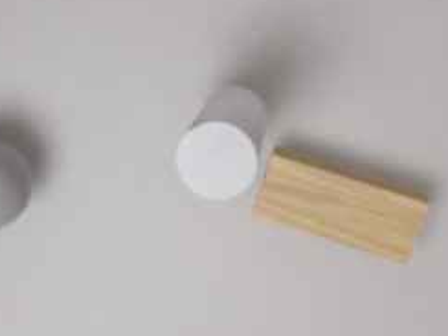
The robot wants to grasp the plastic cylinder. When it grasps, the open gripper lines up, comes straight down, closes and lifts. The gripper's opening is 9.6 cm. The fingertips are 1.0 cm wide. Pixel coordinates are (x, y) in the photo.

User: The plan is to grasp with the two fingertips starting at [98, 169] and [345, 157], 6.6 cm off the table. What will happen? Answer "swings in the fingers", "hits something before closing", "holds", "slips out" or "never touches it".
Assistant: holds
